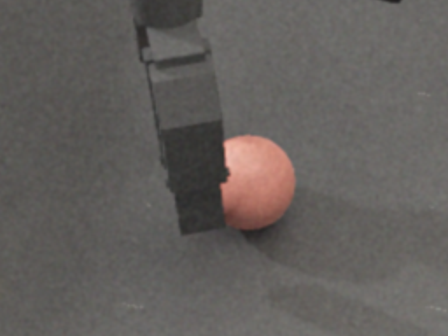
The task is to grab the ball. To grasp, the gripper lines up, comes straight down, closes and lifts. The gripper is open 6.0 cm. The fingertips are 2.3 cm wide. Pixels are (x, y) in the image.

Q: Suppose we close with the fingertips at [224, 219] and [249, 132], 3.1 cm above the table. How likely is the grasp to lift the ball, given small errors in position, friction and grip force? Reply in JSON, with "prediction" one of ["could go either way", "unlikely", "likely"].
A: {"prediction": "could go either way"}
